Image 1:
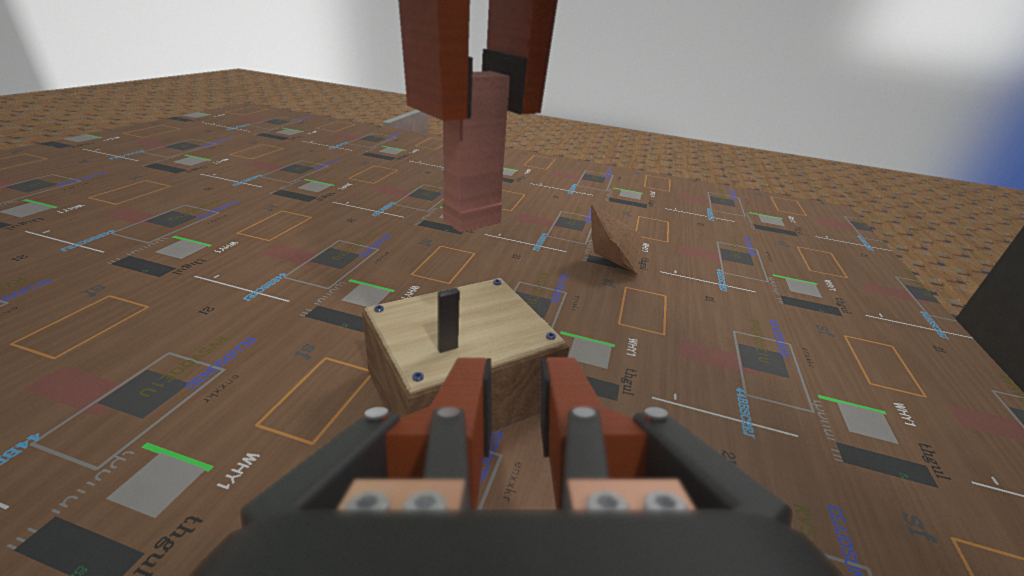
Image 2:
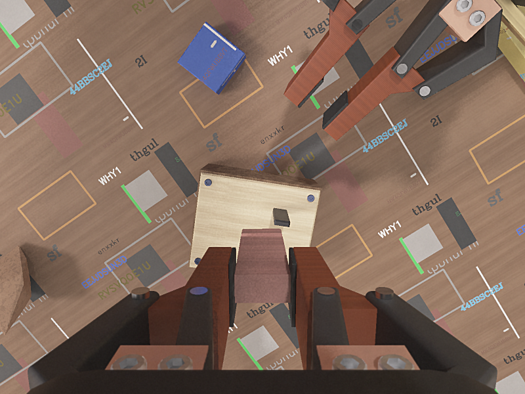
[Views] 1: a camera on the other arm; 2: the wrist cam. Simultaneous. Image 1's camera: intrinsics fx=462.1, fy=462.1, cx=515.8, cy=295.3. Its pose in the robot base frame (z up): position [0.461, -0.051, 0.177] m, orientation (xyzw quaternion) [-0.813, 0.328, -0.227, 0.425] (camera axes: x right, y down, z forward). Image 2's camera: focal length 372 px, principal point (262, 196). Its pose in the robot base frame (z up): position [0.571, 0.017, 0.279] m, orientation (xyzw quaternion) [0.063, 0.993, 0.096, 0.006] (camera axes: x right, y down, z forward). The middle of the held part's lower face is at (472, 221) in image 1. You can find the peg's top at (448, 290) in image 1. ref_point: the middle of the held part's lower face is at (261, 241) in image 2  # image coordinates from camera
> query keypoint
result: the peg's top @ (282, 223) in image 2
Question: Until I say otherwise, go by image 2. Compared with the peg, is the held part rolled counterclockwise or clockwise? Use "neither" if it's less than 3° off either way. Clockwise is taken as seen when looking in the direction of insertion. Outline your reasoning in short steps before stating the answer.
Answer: Across its leading end, its midline runs from (242, 241) to (281, 241)
Matched to the peg, that would run from (242, 239) to (280, 244)
So it's rolled about 9° counterclockwise
Final answer: counterclockwise
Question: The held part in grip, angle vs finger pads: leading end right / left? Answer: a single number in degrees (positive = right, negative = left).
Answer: -1
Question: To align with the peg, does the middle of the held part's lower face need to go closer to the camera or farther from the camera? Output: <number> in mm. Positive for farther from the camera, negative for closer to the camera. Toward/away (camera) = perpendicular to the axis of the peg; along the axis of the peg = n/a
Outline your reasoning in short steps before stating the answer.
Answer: Image 2: leading end at (261, 241), peg at (282, 223)
Image 1: leading end at (472, 221), peg at (448, 290)
Let g be the gap along the axis, d the offset away from image 2's camera, and s the offset to the right in image 2
s ≈ -11.8 mm
In image 2 it looks 6.9 mm out along the axis: 0.27 g + 0.96 d + 0.1 s = 6.9
In image 1 it looks 27.5 mm out along the axis: 0.85 g + 0.42 d - 0.33 s = 27.5
Solving: g = 27.4 mm, d = 0.7 mm
Final answer: -0.7
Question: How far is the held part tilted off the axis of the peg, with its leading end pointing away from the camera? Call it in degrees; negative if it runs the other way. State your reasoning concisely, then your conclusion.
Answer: Leading end at (261, 241)
50 mm back along its center line: (262, 284)
If it were straight, that would be at (261, 284)
The difference has a component of 0.4 px farther from the camera
At about 2.58 px/mm, that's 0.4 / 2.58 = 0.2 mm
Its tail end leans asin(0.2 / 50) = 0° that way
Final answer: 0
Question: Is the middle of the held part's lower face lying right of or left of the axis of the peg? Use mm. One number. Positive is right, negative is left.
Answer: -11.8
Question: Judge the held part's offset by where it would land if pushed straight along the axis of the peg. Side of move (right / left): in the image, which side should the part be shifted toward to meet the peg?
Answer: Right
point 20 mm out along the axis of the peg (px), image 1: (449, 247)
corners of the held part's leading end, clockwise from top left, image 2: (241, 228), (281, 228), (281, 255), (242, 255)
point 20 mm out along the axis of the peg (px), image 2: (284, 233)
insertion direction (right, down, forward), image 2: [0.00, -0.19, 0.98]
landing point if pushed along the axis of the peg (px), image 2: (261, 226)
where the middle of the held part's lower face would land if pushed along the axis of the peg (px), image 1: (469, 281)
